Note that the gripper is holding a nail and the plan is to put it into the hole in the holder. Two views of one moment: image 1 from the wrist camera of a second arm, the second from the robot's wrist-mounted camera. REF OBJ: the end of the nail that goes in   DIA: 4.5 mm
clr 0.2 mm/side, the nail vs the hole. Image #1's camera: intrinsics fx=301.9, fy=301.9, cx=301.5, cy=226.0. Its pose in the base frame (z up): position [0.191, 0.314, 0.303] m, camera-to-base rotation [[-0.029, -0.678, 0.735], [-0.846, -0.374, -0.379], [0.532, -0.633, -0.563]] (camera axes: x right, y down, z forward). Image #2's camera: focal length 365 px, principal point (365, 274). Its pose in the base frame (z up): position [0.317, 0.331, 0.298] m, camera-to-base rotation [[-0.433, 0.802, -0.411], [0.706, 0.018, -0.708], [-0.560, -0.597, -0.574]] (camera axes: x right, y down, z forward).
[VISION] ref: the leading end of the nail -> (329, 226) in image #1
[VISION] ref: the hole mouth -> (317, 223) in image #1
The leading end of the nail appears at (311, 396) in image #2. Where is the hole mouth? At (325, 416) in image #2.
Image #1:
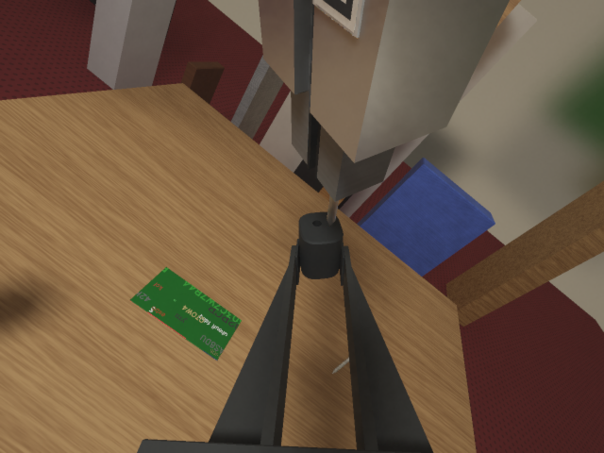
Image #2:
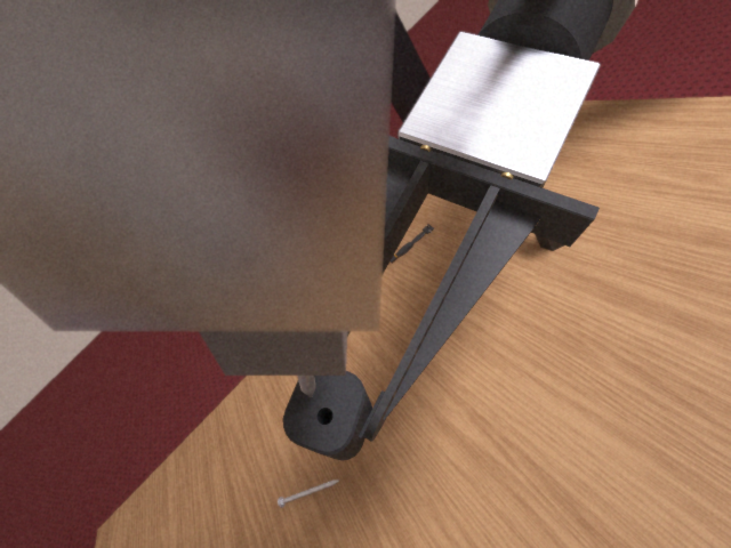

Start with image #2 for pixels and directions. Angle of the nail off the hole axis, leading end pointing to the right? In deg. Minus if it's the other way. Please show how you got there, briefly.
Leading end at (311, 396)
10 mm back along its center line: (307, 381)
If it were straight, that would be at (303, 389)
The difference has a component of 3.2 px to the right
At about 3.44 px/mm, that's 3.2 / 3.44 = 0.9 mm
Its rear end leans asin(0.9 / 10) = 5° that way, so its leading end points to the left
=> -5
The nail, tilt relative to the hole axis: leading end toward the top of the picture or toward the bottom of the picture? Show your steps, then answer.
Leading end at (311, 396)
10 mm back along its center line: (307, 381)
If it were straight, that would be at (303, 389)
The difference has a component of 7.7 px toward the top of the picture
At about 3.58 px/mm, that's 7.7 / 3.58 = 2.2 mm
Its rear end leans asin(2.2 / 10) = 13° that way, so its leading end points toward the bottom of the picture
=> Down
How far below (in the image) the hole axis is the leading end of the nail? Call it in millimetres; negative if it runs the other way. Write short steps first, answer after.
Leading end at (311, 396), hole at (325, 416)
Gap along the axis ≈ 0.6 mm
Pushed straight in, it lands at (311, 396)
Its miss has a component of 19.7 px toward the top of the picture
Scale that way ≈ 3.45 px/mm
Offset = 19.7 / 3.45 = 5.7 mm
=> -5.7
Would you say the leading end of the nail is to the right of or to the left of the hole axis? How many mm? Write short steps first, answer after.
Leading end at (311, 396), hole at (325, 416)
Gap along the axis ≈ 0.6 mm
Pushed straight in, it lands at (311, 396)
Its miss has a component of 14.9 px to the left
Scale that way ≈ 3.24 px/mm
Offset = 14.9 / 3.24 = 4.6 mm
=> 4.6 mm left
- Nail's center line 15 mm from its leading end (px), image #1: (332, 209)
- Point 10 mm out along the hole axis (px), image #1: (317, 209)
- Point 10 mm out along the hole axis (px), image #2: (318, 410)
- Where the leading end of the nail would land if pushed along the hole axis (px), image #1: (329, 227)
